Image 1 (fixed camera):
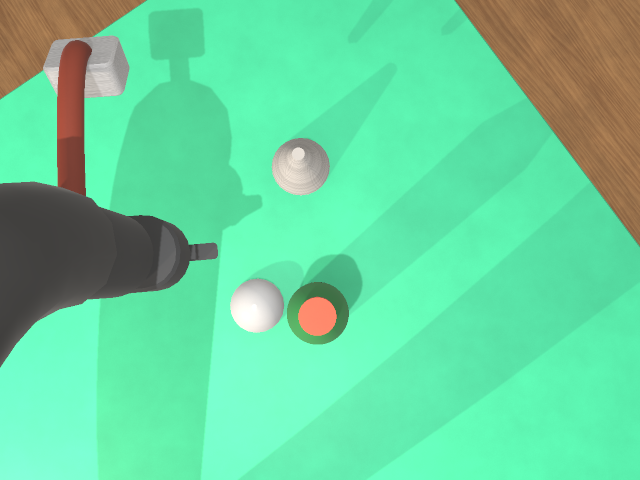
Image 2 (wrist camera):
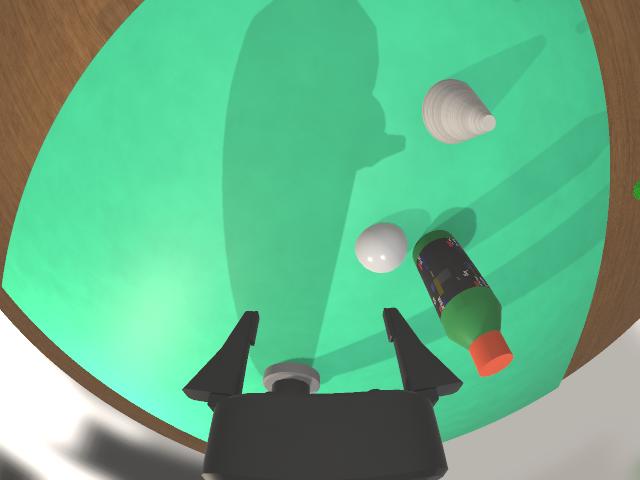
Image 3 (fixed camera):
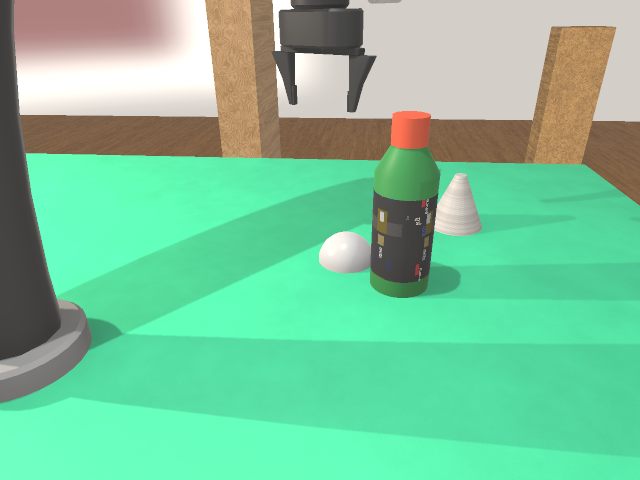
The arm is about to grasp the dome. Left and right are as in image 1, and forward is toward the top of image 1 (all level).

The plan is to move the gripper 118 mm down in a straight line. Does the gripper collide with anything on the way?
No.
